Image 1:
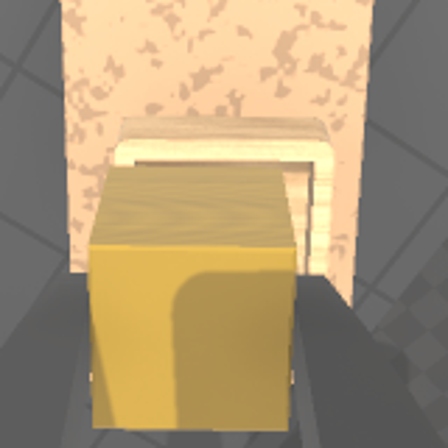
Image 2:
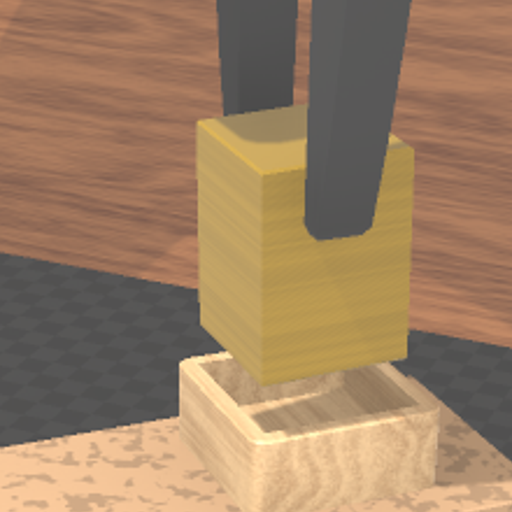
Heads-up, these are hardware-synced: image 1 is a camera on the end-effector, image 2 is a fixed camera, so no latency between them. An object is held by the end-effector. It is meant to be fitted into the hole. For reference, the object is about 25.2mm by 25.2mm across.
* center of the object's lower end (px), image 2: (301, 342)
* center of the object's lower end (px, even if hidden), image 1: (194, 246)
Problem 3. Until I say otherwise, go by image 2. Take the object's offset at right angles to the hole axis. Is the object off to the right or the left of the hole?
It's off to the left.
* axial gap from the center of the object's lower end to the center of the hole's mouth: 0.0100 m
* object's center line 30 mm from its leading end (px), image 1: (191, 325)
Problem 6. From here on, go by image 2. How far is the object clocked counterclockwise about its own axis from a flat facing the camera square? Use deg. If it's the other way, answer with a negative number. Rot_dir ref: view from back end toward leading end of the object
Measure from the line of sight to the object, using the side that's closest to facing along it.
+25.0
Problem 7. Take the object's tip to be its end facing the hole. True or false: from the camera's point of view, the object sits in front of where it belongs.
True
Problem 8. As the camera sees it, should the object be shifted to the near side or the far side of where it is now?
the far side
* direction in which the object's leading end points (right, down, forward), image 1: [0.03, -0.41, 0.91]
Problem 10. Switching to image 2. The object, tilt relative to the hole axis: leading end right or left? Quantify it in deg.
right, 1.4 degrees
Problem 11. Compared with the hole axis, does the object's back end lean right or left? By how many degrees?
left, 1.4 degrees
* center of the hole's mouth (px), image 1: (222, 244)
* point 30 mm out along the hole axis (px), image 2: (313, 214)
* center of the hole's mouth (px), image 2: (307, 383)
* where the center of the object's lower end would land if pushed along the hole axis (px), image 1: (194, 223)
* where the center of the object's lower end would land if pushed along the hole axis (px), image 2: (299, 398)
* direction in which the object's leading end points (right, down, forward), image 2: [0.01, 0.87, 0.49]
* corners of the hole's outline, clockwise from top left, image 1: (134, 159), (315, 161), (306, 324), (136, 322)
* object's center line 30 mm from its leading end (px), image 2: (303, 166)
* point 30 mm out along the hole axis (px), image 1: (226, 323)
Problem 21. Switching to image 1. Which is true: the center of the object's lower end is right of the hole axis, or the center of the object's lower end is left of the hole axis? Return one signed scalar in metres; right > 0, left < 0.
-0.0044
